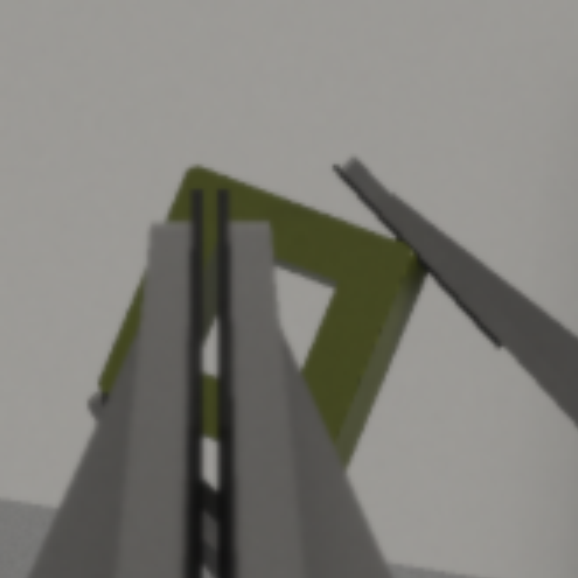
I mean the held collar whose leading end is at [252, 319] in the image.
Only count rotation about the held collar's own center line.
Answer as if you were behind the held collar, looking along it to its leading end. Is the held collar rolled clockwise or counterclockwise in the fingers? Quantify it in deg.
26° clockwise
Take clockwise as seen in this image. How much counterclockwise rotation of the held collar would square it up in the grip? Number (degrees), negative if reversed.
-26
